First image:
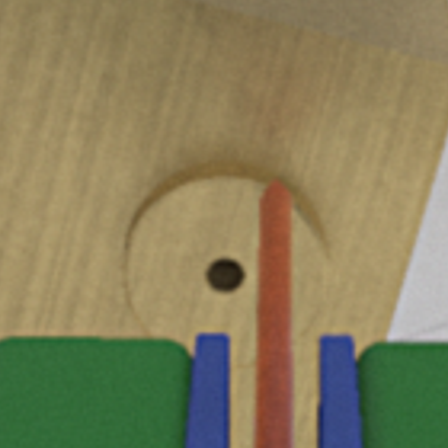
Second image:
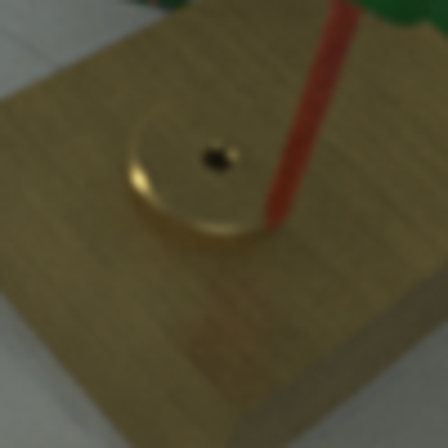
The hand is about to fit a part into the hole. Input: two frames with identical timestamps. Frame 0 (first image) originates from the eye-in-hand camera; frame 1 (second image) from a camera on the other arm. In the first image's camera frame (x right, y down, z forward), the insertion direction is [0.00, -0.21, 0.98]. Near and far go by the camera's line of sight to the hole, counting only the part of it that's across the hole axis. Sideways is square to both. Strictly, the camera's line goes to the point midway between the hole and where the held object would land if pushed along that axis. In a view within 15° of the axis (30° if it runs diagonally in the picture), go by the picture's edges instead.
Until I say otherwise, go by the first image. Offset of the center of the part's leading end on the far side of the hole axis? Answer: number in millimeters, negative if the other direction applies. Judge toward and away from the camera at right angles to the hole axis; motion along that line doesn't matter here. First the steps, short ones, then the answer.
The first image: leading end at [276, 180], hole at [225, 276]
The second image: leading end at [268, 230], hole at [217, 158]
Let g be the gap along the axis, d the offset away from the first image's camera, and s the offset to the right in the first image
s ≈ 3.9 mm
In the first image it looks -7.6 mm out along the axis: 0.43 g + 0.9 d - 0.02 s = -7.6
In the second image it looks -5.0 mm out along the axis: 0.65 g + 0.28 d - 0.7 s = -5.0
Solving: g = 0.1 mm, d = -8.4 mm
Final answer: -8.4
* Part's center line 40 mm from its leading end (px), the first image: [273, 442]
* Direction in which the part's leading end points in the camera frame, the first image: [0.01, -0.22, 0.98]
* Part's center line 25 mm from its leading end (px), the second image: [336, 38]
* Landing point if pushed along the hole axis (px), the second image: [268, 231]
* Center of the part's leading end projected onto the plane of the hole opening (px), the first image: [276, 180]

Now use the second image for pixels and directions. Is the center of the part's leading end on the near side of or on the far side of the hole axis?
Near side

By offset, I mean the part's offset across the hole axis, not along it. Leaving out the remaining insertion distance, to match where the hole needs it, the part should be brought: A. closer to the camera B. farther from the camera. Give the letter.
B
